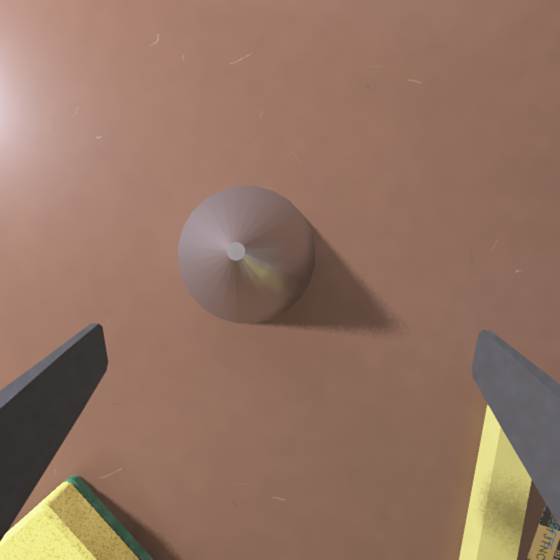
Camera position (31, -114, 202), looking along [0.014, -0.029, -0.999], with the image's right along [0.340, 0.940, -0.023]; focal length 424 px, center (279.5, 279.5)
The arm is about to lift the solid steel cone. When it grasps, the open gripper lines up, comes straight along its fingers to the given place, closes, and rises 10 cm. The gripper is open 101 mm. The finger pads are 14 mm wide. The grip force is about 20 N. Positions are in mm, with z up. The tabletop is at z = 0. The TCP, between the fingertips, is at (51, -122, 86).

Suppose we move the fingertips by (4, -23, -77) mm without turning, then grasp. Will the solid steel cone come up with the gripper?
No.
